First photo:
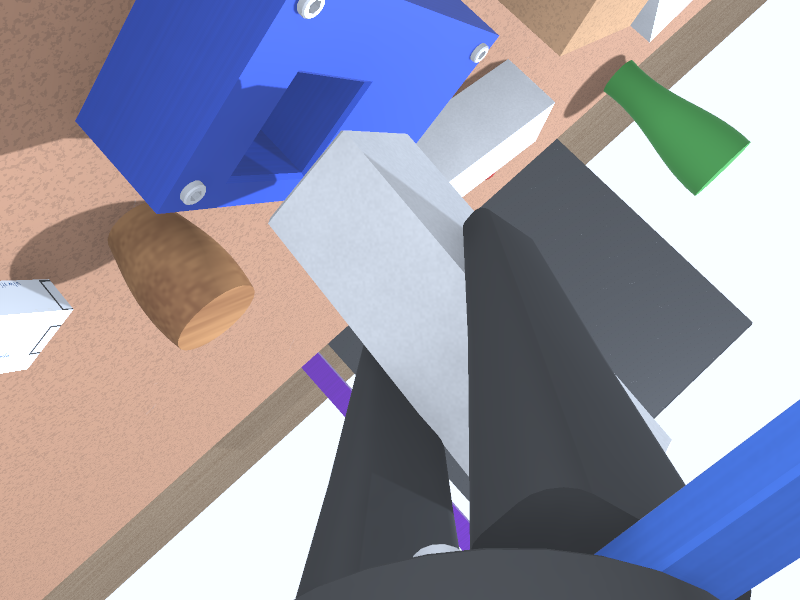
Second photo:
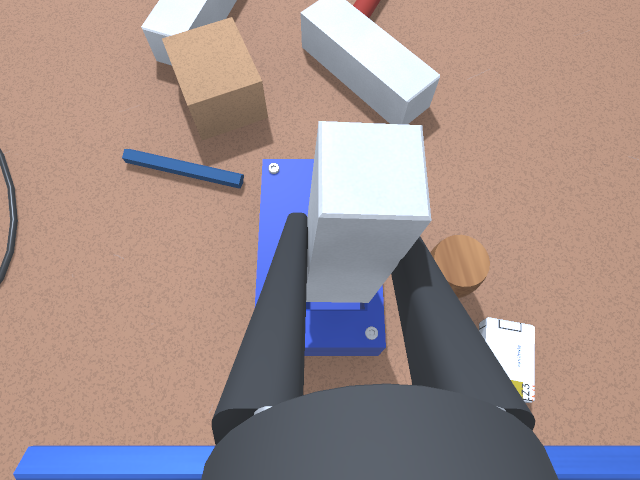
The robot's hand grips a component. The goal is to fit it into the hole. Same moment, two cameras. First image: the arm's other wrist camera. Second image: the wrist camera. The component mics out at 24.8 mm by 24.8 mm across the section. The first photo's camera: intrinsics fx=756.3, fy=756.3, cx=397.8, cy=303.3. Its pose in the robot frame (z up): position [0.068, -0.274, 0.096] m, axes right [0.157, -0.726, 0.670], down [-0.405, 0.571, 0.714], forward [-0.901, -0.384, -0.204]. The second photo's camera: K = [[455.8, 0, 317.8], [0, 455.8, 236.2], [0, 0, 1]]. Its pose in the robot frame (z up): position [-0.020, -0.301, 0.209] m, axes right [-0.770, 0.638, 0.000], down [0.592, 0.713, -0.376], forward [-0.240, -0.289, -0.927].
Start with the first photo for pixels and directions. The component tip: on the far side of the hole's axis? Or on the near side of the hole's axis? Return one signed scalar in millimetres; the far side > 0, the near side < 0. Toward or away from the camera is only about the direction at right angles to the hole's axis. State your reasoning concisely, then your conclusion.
The first photo: tip at (337, 174), hole at (301, 130)
The second photo: tip at (335, 271), hole at (333, 278)
Let g be the gap along the axis, d the offset away from the first photo's camera, and s the offset to the right in the first photo
s ≈ -0.9 mm
In the first photo it looks 11.0 mm out along the axis: 0.9 g + 0.44 d = 11.0
In the second photo it looks 2.8 mm out along the axis: 0.29 g + 0.91 d + 0.28 s = 2.8
Solving: g = 12.5 mm, d = -0.6 mm
Answer: -0.6
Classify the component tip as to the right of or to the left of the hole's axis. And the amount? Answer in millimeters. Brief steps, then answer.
Tip at (337, 174), hole at (301, 130)
Gap along the axis ≈ 12.5 mm
Pushed straight in, it lands at (297, 132)
Its miss has a component of 4.5 px left
Scale that way ≈ 4.89 px/mm
Offset = 4.5 / 4.89 = 0.9 mm
Answer: 0.9 mm left
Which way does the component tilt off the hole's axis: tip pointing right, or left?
Right
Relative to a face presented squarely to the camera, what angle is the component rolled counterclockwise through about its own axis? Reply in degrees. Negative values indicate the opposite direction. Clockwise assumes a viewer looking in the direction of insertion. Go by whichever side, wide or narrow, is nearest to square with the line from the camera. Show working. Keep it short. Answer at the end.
Across its tip, its midline runs from (304, 213) to (373, 132)
Square to the camera, that would run from (293, 211) to (382, 136)
So it's rolled about 25° counterclockwise
Answer: 25
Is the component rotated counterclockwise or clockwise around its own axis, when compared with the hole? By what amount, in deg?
0°
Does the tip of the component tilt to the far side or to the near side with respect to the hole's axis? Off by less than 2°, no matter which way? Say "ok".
ok
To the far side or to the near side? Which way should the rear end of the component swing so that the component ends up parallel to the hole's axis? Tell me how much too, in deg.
1° to the near side
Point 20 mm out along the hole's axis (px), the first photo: (366, 197)
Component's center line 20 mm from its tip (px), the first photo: (399, 248)
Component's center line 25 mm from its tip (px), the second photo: (343, 250)
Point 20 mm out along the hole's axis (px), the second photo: (334, 263)
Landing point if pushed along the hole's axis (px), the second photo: (334, 280)
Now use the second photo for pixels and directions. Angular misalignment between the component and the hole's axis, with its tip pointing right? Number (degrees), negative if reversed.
-4
